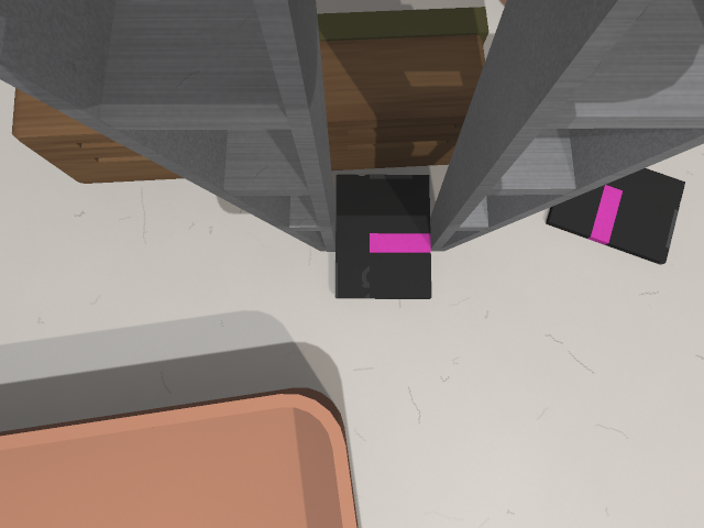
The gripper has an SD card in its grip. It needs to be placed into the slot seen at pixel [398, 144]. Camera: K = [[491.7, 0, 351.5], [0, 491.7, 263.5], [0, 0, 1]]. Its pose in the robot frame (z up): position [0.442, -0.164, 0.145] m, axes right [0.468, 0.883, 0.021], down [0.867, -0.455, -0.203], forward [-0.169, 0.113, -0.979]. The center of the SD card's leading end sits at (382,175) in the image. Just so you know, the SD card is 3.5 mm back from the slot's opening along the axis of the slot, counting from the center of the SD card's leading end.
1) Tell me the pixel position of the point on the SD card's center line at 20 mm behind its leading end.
(382,251)

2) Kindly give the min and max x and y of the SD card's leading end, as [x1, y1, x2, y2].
[336, 174, 429, 177]

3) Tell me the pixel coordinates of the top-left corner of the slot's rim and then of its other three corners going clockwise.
(347,145), (449,140), (447,144), (347,149)

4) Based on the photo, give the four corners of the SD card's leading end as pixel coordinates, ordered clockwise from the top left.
(336,174), (429,174), (428,177), (336,176)

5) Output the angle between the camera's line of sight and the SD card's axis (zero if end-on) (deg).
72

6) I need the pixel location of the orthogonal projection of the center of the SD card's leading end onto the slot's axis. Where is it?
(399,158)

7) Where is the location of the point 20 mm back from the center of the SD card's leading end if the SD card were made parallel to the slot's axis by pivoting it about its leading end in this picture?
(388,250)

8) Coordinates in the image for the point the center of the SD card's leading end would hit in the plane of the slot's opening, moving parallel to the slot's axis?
(381,163)

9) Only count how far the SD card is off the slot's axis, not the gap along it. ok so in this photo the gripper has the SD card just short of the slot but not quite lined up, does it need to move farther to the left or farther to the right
farther to the right

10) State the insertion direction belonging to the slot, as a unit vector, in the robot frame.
[-0.91, 0.41, 0.00]

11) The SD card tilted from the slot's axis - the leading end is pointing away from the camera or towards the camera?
Towards

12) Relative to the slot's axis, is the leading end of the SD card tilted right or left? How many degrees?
4° right

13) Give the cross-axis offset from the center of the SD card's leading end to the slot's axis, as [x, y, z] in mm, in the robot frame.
[1.3, 2.9, 10.5]

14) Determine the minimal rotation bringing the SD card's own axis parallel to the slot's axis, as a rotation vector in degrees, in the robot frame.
[-1, -3, 4]

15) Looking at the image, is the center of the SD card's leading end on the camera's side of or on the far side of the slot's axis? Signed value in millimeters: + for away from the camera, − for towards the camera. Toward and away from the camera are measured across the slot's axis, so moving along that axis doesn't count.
10

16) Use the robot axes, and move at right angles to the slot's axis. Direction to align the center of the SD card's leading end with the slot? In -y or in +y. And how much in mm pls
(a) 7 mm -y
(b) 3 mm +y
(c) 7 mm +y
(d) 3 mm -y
b

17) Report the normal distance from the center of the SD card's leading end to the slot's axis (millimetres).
11
